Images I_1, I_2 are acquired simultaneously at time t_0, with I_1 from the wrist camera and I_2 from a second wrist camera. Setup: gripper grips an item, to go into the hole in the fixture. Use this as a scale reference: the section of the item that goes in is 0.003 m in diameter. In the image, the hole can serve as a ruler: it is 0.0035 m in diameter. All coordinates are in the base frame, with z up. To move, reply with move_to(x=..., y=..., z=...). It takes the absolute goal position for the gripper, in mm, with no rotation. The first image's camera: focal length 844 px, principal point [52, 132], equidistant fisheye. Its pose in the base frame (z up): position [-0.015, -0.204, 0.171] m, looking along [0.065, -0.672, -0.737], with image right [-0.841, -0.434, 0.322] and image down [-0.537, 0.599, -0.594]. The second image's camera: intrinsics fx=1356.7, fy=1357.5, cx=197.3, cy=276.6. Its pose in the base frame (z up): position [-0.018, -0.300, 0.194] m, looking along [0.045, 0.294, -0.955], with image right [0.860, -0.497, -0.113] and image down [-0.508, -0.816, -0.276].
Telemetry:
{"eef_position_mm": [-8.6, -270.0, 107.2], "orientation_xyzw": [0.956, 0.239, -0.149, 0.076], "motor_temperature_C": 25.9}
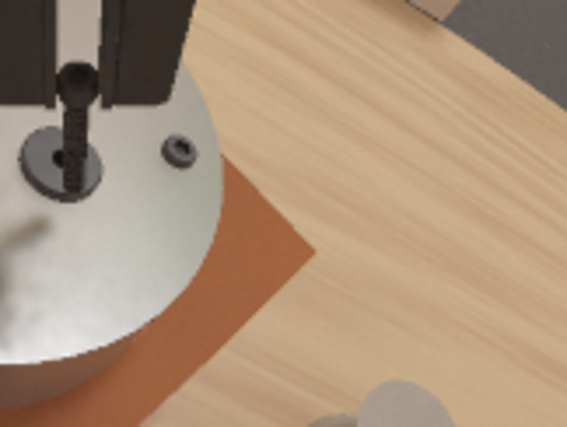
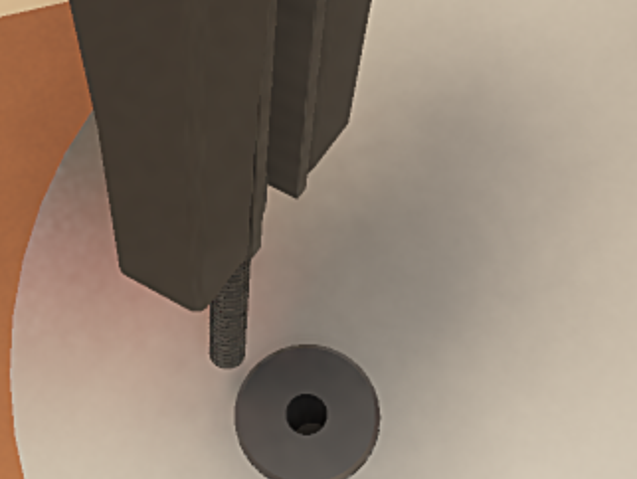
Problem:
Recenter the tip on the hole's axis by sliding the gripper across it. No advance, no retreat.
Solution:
move_to(x=-5.4, y=-276.7, z=107.2)
